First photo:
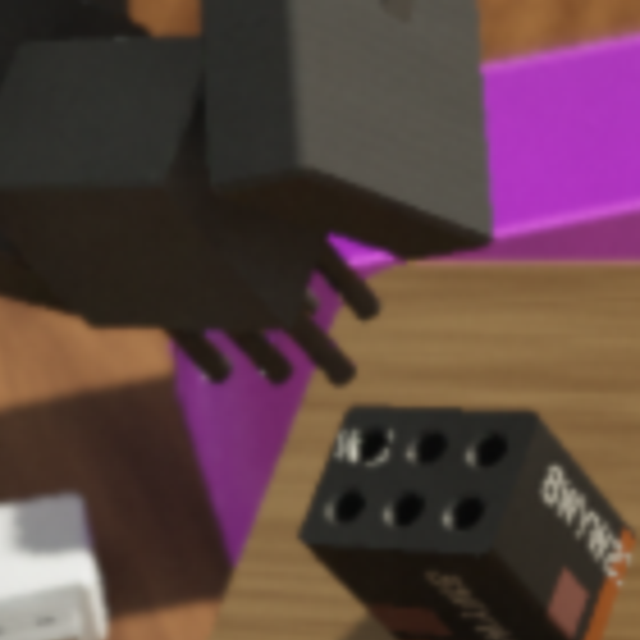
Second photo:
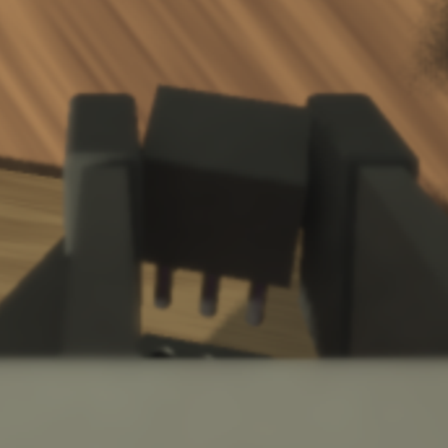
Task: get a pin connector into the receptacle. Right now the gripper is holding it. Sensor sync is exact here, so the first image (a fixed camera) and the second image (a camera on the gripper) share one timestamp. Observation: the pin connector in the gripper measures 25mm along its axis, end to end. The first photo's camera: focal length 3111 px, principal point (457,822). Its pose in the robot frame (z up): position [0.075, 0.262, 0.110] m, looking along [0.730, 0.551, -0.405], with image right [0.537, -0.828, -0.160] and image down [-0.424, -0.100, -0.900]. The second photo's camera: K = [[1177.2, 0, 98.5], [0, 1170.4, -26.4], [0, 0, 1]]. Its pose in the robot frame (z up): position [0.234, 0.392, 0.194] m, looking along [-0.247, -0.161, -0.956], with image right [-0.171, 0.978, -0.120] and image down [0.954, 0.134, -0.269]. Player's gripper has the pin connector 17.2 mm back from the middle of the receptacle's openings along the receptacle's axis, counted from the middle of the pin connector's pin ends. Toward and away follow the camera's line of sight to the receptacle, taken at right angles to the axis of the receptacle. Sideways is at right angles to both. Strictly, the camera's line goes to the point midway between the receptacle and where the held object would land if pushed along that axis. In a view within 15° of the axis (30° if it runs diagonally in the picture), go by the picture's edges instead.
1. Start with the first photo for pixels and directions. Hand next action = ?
It's lined up and straight, so push it straight in.
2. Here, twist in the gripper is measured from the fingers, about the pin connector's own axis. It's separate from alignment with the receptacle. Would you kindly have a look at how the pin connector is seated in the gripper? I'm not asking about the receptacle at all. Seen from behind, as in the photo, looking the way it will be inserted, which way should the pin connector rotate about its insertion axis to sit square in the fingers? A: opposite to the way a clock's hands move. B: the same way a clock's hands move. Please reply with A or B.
A
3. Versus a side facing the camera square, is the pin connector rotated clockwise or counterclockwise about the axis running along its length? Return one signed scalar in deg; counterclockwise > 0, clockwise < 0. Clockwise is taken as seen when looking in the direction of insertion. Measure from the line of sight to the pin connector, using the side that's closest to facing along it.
+36
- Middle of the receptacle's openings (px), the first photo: (416,477)
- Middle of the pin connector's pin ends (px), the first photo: (294,340)
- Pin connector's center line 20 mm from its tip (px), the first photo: (130,158)
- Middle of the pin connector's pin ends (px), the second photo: (210,291)
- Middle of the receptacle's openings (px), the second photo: (201,383)
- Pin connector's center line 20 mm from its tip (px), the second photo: (225,165)
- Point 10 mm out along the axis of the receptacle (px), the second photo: (206,332)
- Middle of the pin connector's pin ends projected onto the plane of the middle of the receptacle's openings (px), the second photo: (200,383)
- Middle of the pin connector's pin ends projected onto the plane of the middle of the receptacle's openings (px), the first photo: (416,477)
